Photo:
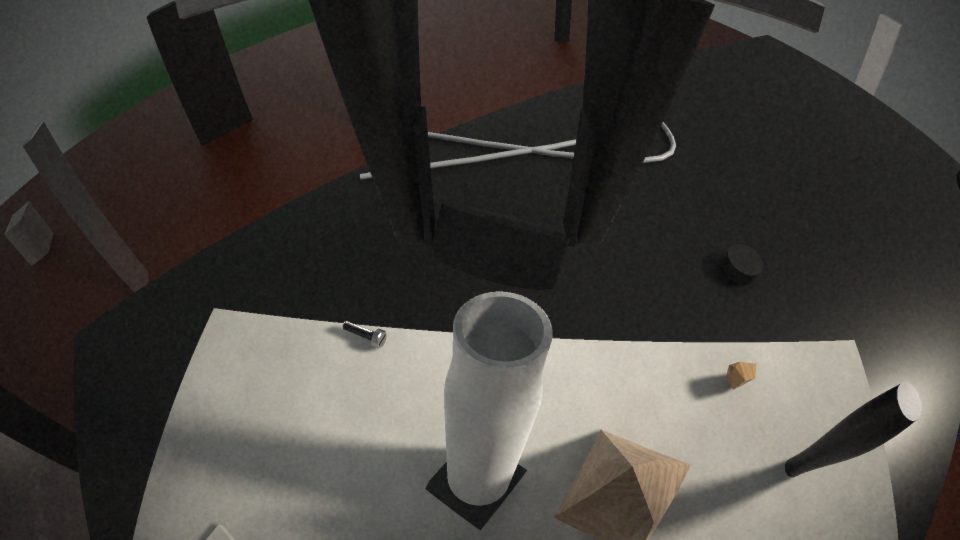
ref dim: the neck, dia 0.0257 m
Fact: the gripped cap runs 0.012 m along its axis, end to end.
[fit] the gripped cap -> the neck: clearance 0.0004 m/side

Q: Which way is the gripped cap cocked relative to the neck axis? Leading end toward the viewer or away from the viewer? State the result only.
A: toward

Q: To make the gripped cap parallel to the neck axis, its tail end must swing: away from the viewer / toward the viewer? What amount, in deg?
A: 33.0 degrees toward

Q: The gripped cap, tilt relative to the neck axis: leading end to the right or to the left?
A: left

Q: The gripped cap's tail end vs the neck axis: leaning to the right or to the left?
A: right

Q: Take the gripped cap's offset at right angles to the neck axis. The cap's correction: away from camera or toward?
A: Toward the camera.

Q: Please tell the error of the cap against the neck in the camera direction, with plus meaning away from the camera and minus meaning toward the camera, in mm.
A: +4.1 mm

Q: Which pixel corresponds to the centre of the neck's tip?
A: (503, 327)

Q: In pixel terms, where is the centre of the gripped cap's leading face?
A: (493, 267)

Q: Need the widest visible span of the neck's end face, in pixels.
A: 96

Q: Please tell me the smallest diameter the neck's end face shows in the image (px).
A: 75

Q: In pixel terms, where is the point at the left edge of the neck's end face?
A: (455, 320)

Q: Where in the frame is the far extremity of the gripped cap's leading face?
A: (490, 256)

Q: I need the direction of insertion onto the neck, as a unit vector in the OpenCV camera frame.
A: [-0.05, 0.72, 0.69]

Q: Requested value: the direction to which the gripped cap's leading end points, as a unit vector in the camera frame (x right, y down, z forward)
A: [-0.26, 0.95, 0.20]

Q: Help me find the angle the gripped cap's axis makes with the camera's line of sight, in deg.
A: 79.4

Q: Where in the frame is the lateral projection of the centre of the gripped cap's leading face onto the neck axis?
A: (510, 282)

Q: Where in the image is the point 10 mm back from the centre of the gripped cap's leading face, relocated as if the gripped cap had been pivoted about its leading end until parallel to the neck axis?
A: (496, 234)

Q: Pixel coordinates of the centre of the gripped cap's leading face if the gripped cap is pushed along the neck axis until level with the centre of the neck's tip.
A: (488, 312)
